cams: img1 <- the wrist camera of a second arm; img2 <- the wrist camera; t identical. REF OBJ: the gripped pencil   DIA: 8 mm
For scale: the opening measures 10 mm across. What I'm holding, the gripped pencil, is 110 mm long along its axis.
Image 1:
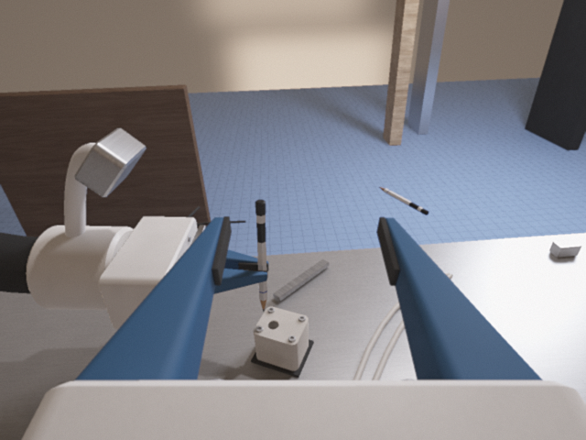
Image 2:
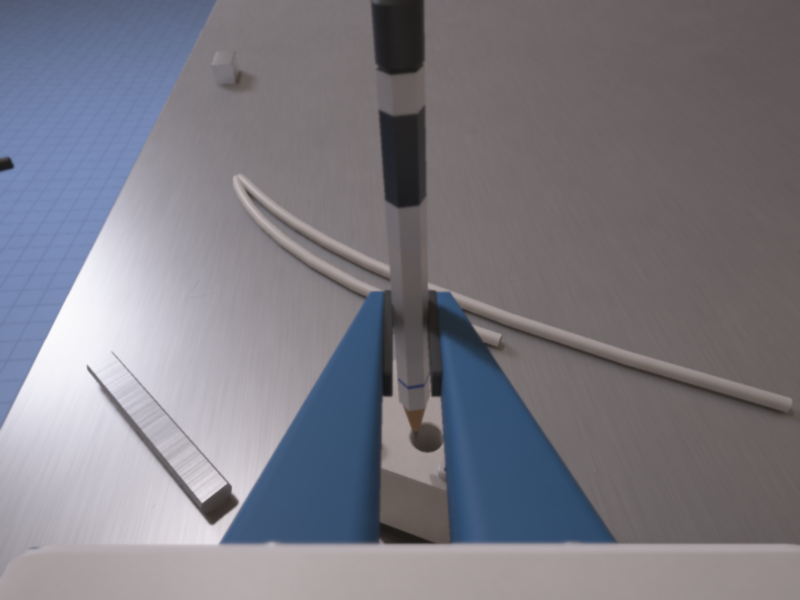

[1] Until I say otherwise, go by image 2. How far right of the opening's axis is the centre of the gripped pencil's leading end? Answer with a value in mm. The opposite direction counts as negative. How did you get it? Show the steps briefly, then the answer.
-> Lower end at (416, 436), opening at (427, 437)
Gap along the axis ≈ 12.5 mm
Pushed straight in, it lands at (414, 461)
Its miss has a component of 10.9 px left
Scale that way ≈ 3.4 px/mm
Offset = 10.9 / 3.4 = 3.2 mm
=> -3.2
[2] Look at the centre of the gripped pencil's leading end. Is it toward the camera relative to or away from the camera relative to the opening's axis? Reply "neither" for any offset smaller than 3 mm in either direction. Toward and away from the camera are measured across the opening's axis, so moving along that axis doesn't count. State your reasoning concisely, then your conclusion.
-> Image 2: lower end at (416, 436), opening at (427, 437)
Image 1: lower end at (263, 311), opening at (273, 324)
Let g be the gap along the axis, d the offset away from image 2's camera, and s the offset to the right in image 2
s ≈ -3.2 mm
In image 2 it looks -0.2 mm out along the axis: 0.54 g + 0.84 d + 0.01 s = -0.2
In image 1 it looks 12.1 mm out along the axis: 0.68 g - 0.16 d - 0.72 s = 12.1
Solving: g = 12.5 mm, d = -8.2 mm
=> Toward
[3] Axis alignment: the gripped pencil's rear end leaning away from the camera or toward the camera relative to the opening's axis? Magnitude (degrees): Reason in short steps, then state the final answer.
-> If it were straight, the gripped pencil would be seen about 33° from end-on
It's seen about 36° from end-on
Its rear end leans 36 - 33 = 3° away from the camera, so its lower end points toward the camera
=> Away, 3°
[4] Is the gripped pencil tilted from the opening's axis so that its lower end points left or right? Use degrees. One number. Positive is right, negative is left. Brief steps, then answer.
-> Lower end at (416, 436)
50 mm back along its center line: (410, 298)
If it were straight, that would be at (422, 305)
The difference has a component of 13.1 px left
At about 4.64 px/mm, that's 13.1 / 4.64 = 2.8 mm
Its rear end leans asin(2.8 / 50) = 3° that way, so its lower end points right
=> 3
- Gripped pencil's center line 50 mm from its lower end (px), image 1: (262, 266)
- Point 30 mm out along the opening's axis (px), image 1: (270, 300)
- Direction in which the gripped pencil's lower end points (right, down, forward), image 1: [-0.02, 0.88, 0.48]
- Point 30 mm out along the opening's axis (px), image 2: (432, 373)
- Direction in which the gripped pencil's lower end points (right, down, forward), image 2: [0.04, 0.76, 0.65]
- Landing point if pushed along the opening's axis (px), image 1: (264, 321)
